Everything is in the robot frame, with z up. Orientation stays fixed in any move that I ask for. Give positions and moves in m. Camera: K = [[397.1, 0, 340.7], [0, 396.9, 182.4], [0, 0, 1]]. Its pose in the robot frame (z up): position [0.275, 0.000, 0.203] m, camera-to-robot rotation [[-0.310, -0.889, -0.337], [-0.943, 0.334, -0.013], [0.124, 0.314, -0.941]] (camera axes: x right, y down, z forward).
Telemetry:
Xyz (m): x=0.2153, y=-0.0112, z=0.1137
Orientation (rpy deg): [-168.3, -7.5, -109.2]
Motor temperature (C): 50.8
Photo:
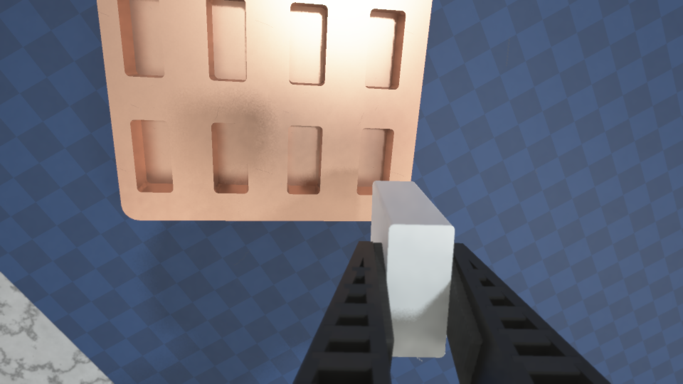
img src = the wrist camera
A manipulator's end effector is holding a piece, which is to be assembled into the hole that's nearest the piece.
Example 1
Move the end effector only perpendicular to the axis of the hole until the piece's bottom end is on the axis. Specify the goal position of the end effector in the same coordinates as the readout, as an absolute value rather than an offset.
x=0.2182, y=-0.0197, z=0.1137
